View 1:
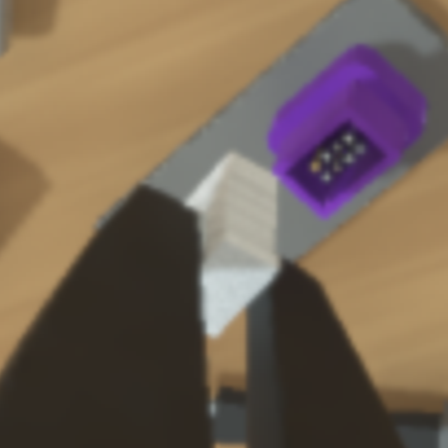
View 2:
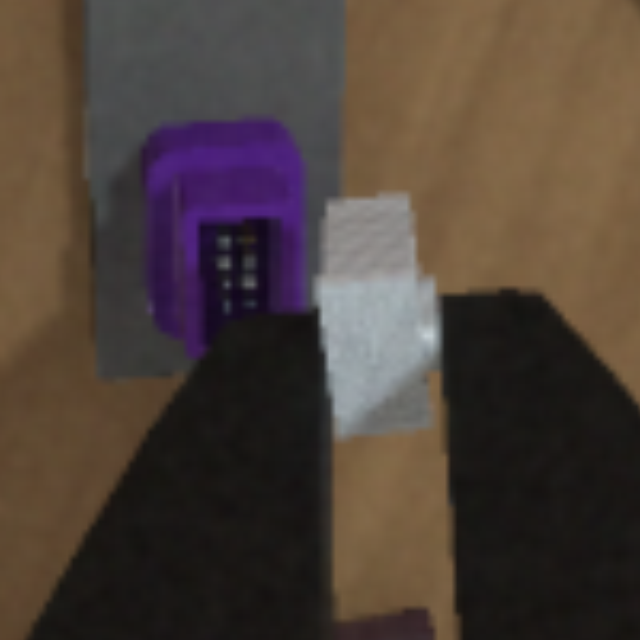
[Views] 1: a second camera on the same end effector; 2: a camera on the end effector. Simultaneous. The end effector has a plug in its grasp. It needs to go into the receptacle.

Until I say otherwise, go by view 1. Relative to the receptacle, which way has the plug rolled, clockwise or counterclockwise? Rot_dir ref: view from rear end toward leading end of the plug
Counterclockwise
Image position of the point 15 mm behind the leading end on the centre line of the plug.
[220, 279]
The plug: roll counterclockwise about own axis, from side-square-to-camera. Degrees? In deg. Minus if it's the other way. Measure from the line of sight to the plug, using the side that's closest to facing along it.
-30.0
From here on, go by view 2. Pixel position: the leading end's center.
[375, 259]
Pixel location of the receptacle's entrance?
[241, 281]
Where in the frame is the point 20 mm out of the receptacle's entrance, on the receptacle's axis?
[280, 397]
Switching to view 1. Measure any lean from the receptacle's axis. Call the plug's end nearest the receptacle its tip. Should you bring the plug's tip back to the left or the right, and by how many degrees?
The right, 10.1°
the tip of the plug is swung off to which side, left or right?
left
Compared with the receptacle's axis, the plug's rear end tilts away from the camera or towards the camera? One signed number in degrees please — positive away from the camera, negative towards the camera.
5.7
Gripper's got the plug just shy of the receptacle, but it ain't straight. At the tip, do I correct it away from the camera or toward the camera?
Away
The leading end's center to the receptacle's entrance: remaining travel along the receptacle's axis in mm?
11 mm
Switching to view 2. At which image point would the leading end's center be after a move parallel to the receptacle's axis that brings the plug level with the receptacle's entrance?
[348, 202]
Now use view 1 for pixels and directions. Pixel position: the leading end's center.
[228, 192]
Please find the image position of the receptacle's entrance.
[335, 164]
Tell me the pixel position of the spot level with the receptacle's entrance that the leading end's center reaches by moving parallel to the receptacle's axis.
[246, 146]
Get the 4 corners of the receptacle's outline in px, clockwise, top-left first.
[283, 172], [348, 118], [388, 156], [323, 208]
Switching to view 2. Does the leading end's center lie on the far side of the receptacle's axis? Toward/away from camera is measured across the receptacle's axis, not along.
No
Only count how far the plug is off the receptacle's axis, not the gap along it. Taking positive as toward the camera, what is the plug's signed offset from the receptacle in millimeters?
+3 mm
